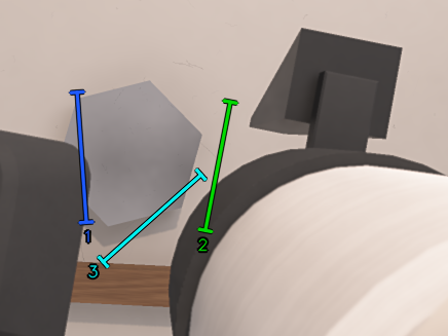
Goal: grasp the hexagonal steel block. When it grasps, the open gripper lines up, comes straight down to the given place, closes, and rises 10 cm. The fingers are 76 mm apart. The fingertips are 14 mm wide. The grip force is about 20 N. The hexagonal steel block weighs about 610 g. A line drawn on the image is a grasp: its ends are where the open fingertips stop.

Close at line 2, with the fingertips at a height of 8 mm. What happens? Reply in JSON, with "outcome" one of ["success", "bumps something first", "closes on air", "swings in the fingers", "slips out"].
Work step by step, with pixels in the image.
Open fingertips: (205, 230) and (230, 101)
Way in: clear.
Between the pads: nothing. They close 6 mm to the side of it.
Answer: {"outcome": "closes on air"}
